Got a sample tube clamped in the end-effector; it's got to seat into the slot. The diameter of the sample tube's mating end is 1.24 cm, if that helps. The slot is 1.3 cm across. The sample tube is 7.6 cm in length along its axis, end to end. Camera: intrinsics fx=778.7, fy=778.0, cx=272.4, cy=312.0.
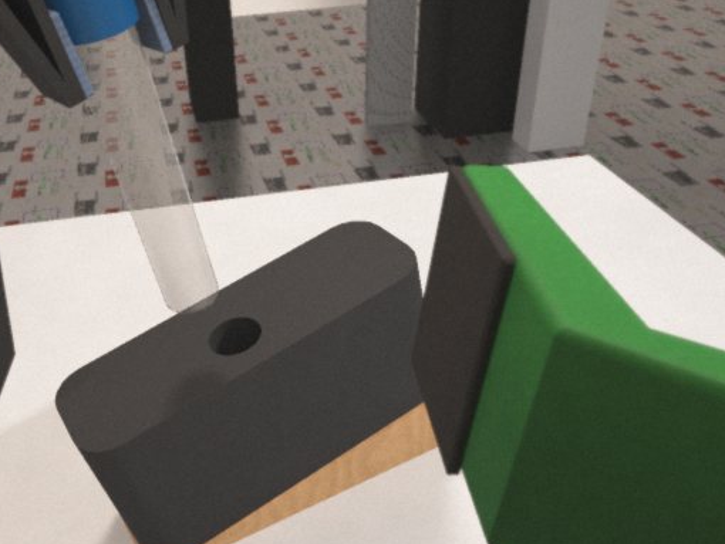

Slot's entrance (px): (234, 335)
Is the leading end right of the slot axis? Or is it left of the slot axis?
Left
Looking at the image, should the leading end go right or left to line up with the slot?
Right
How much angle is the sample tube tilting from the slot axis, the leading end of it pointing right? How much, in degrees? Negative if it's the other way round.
-2
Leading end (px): (193, 297)
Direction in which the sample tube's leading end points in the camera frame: [0.20, 0.74, 0.64]
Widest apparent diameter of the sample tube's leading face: 50 px
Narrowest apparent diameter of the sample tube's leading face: 30 px
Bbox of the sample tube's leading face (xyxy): [168, 281, 217, 313]
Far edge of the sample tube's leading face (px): (187, 283)
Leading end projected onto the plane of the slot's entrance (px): (213, 346)
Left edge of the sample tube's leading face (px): (169, 305)
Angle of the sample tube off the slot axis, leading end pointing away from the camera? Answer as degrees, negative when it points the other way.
1
